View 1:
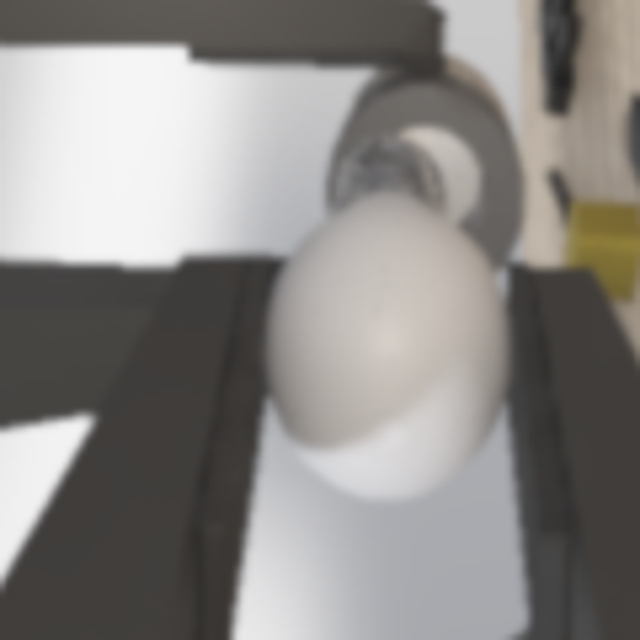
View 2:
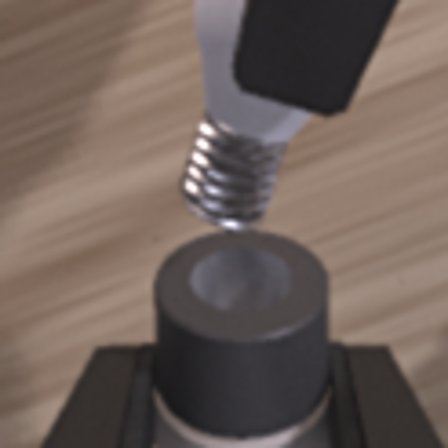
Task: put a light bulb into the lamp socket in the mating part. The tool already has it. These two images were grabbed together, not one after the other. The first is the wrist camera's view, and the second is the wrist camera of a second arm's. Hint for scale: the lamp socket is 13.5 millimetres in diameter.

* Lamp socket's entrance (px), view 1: (425, 192)
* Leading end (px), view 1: (390, 187)
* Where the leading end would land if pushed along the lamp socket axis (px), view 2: (221, 296)
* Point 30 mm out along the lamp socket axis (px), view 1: (422, 259)
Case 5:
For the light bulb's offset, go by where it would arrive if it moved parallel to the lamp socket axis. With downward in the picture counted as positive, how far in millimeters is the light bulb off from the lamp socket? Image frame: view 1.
-2.8 mm
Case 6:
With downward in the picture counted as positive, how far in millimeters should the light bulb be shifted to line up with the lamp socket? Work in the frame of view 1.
+2.8 mm
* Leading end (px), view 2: (221, 204)
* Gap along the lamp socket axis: 12.3 mm
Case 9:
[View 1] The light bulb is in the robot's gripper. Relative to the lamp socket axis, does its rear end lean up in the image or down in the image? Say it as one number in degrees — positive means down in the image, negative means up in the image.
18
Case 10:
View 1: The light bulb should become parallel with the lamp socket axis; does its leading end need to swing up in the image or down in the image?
Down
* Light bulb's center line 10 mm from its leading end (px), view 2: (244, 131)
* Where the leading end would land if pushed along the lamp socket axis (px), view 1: (393, 165)
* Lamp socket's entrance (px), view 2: (242, 278)
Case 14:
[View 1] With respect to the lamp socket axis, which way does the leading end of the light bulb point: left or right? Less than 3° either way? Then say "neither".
neither
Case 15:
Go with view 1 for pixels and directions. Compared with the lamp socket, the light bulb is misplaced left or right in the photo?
Left
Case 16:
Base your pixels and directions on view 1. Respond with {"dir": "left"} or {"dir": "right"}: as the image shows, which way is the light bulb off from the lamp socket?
{"dir": "left"}
